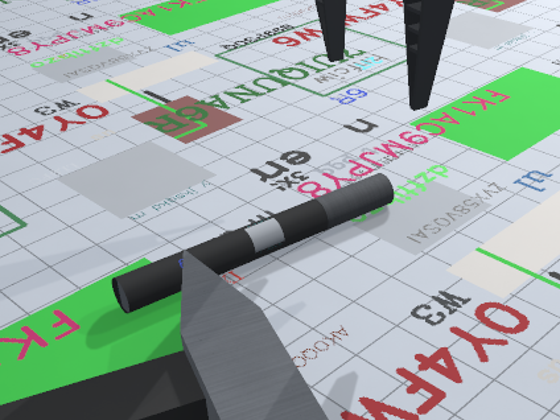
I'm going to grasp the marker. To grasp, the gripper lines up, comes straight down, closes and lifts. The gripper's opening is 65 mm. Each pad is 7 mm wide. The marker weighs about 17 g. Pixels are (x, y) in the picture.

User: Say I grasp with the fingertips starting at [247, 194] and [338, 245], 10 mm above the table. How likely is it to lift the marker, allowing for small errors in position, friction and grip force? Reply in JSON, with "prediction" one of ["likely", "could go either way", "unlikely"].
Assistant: {"prediction": "could go either way"}
